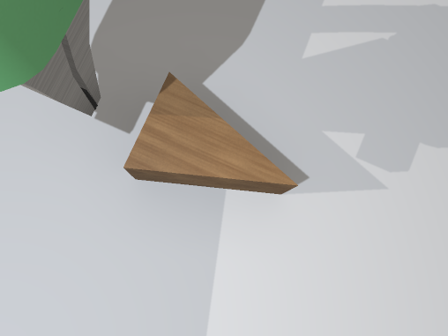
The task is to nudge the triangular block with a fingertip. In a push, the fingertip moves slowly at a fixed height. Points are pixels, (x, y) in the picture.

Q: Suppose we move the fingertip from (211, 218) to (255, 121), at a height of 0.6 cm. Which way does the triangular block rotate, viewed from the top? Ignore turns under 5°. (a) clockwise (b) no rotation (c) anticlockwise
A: c
